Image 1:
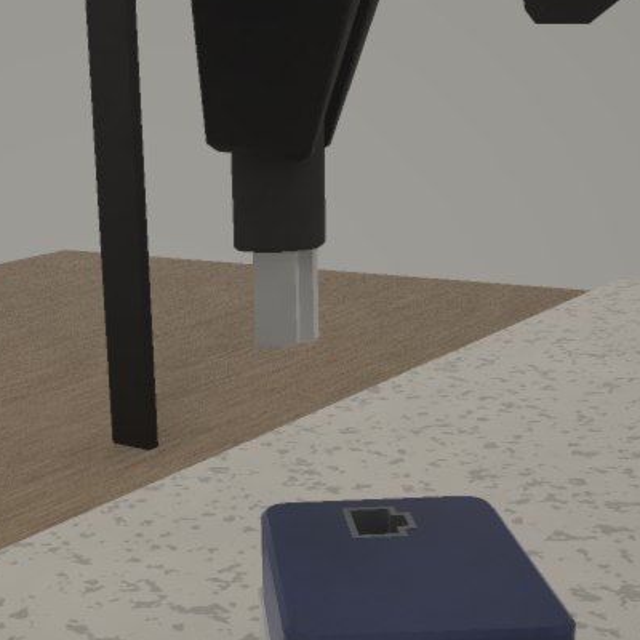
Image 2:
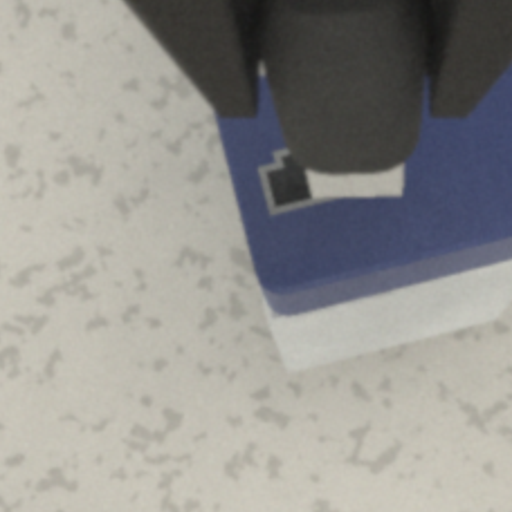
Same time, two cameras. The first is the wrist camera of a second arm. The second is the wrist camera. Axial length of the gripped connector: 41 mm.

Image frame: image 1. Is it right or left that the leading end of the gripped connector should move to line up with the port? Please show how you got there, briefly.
Tip at (282, 340), port at (373, 521)
Gap along the axis ≈ 34.0 mm
Pushed straight in, it lands at (286, 536)
Its miss has a component of 87.4 px left
Scale that way ≈ 5.9 px/mm
Offset = 87.4 / 5.9 = 14.8 mm
So: Right

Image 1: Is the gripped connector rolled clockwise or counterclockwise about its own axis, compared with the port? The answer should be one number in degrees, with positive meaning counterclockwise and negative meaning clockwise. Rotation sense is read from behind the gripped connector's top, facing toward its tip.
-15

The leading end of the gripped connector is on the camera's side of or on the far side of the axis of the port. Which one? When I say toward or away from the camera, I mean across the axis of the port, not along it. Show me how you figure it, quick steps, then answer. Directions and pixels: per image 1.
Image 1: tip at (282, 340), port at (373, 521)
Image 2: tip at (357, 173), port at (303, 181)
Let g be the gap along the axis, d the offset away from image 1's camera, and s the offset to the right in image 1
s ≈ -14.8 mm
In image 1 it looks 29.1 mm out along the axis: 0.93 g + 0.36 d + 0.01 s = 29.1
In image 2 it looks 7.1 mm across the axis (right is positive): -1.0 d - 0.02 s = 7.1
Solving: g = 34.1 mm, d = -6.8 mm
So: Camera's side

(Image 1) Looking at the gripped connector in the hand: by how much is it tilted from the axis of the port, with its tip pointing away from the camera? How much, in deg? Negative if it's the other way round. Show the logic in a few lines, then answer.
Tip at (282, 340)
20 mm back along its center line: (279, 215)
If it were straight, that would be at (280, 216)
The difference has a component of 0.9 px away from the camera
At about 0.84 px/mm, that's 0.9 / 0.84 = 1.1 mm
Its top leans asin(1.1 / 20) = 3° that way, so its tip points towards the camera
So: -3
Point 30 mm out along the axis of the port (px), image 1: (374, 353)
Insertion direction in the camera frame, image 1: [0.05, 0.96, 0.28]
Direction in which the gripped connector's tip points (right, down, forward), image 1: [0.05, 0.97, 0.23]
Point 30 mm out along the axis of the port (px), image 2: (292, 92)
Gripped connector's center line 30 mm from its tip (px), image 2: (344, 41)
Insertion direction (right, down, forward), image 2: [0.00, 0.17, 0.99]
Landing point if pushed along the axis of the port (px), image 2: (353, 255)

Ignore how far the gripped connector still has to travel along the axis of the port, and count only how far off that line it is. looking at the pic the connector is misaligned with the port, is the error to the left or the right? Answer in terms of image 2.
to the right
